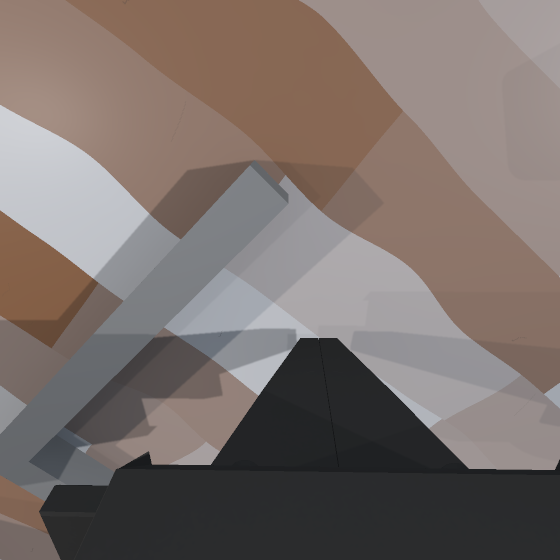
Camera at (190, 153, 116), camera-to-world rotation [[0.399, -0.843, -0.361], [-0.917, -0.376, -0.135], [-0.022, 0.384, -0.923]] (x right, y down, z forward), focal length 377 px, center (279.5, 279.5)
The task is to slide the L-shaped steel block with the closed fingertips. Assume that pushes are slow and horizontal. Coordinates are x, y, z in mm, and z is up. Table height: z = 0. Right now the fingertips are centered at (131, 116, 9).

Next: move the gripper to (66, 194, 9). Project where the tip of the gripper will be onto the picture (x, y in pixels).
(49, 409)

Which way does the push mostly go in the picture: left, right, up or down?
left

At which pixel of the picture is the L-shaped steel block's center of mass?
(109, 391)

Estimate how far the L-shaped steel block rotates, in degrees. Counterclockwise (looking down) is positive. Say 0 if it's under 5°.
0

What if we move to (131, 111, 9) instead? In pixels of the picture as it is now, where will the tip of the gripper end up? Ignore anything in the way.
(331, 351)

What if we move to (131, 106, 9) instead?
(345, 356)
